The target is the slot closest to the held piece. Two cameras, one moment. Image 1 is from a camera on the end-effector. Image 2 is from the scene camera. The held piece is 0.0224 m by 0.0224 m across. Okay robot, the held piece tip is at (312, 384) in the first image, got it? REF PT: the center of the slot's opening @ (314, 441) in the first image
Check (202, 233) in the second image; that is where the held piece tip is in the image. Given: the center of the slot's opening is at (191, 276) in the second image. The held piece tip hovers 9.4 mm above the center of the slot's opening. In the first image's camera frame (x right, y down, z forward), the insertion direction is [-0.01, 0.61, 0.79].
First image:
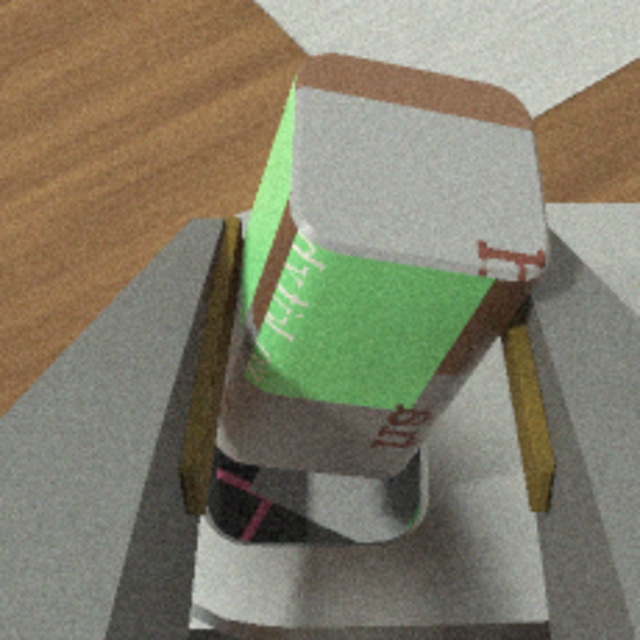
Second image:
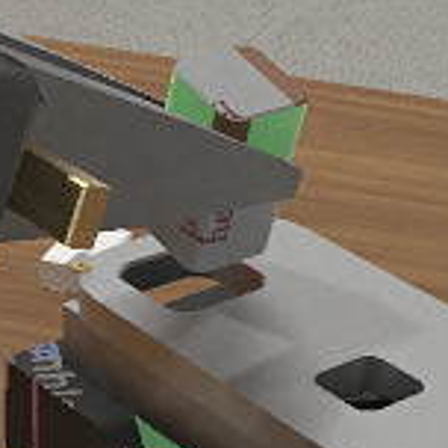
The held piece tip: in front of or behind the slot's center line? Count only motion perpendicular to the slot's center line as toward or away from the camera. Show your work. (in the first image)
The first image: leading end at (312, 384), slot at (314, 441)
The second image: leading end at (202, 233), slot at (191, 276)
Let g be the gap along the axis, d the offset away from the first image's camera, and s the offset to the right in the first image
s ≈ 0.4 mm
In the first image it looks 6.5 mm out along the axis: 0.45 g + 0.9 d = 6.5
In the second image it looks 9.1 mm out along the axis: 0.89 g + 0.31 d - 0.32 s = 9.1
Solving: g = 9.5 mm, d = 2.5 mm
Answer: Behind

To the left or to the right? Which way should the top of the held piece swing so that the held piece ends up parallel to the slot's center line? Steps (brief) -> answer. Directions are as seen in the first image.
Leading end at (312, 384)
30 mm back along its center line: (388, 228)
If it were straight, that would be at (297, 222)
The difference has a component of 90.0 px to the right
At about 10.94 px/mm, that's 90.0 / 10.94 = 8.2 mm
Its top leans asin(8.2 / 30) = 16° that way, so its leading end points to the left
Answer: Left
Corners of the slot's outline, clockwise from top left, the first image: (216, 351), (416, 350), (424, 538), (203, 539)
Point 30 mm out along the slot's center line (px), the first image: (300, 303)
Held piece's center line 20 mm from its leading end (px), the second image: (221, 159)
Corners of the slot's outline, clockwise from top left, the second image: (110, 270), (201, 240), (273, 282), (181, 314)
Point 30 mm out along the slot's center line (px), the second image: (195, 147)
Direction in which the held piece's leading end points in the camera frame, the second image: [-0.22, 0.82, 0.53]
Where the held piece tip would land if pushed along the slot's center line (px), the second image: (201, 273)
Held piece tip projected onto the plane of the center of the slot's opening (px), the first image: (316, 422)
